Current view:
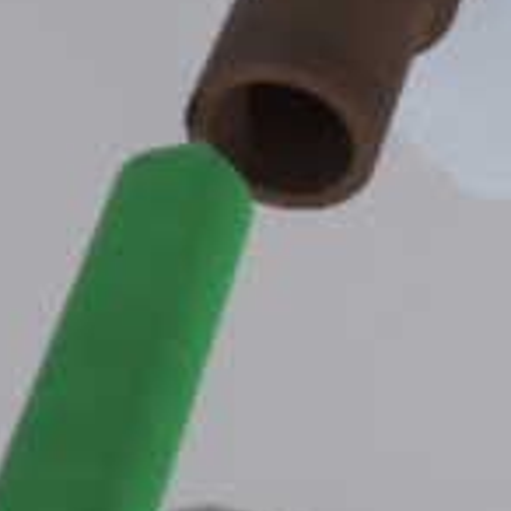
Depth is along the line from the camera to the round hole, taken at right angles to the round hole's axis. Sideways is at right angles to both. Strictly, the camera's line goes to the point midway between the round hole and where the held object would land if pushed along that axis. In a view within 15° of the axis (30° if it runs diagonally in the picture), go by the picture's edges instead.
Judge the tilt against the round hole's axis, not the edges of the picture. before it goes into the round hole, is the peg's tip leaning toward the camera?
no
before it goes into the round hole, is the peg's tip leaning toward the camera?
no
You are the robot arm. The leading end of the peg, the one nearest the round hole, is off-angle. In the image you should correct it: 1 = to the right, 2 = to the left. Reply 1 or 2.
1
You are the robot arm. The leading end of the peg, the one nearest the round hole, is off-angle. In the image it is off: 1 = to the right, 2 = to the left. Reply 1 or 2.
2
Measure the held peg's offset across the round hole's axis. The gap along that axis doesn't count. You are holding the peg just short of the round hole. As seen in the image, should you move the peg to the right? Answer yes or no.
Yes
